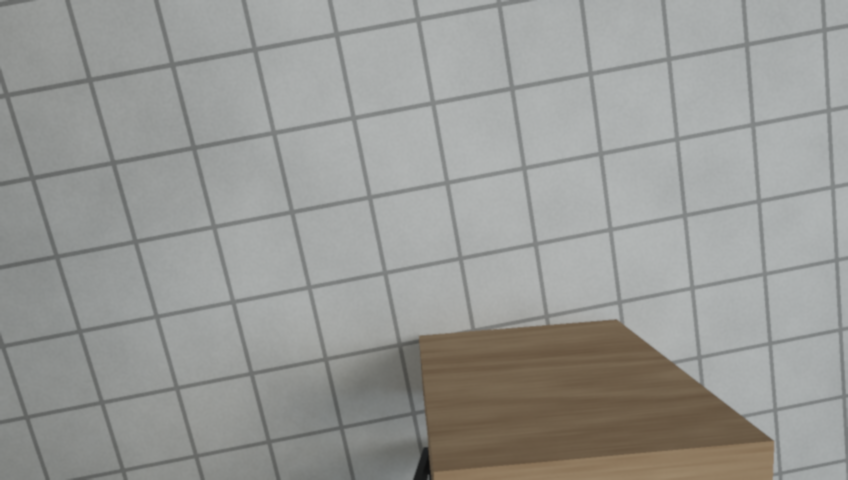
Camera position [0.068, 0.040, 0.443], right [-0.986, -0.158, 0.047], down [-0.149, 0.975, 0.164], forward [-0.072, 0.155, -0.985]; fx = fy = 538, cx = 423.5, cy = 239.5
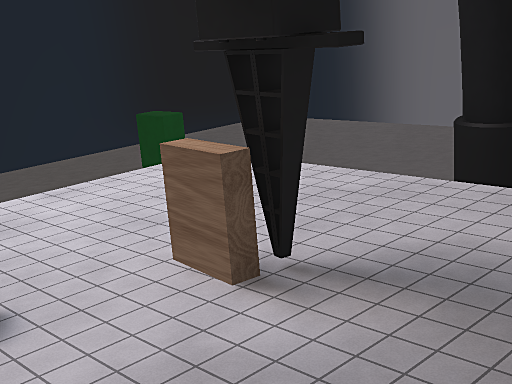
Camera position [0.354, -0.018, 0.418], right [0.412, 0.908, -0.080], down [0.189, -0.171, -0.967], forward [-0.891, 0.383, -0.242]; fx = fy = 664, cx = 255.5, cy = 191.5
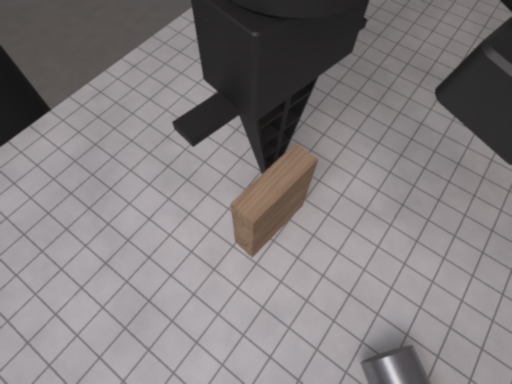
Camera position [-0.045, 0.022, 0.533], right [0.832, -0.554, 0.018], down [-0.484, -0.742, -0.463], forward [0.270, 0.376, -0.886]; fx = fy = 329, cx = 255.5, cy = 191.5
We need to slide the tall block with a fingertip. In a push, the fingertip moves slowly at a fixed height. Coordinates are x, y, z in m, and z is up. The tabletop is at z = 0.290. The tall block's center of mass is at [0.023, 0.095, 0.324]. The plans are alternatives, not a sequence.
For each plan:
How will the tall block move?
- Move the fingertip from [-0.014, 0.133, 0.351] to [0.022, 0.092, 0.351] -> It starts to tip over.
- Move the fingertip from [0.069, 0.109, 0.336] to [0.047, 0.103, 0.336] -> It slides along with almost no turn.
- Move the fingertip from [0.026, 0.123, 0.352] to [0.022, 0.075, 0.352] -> It starts to tip over.
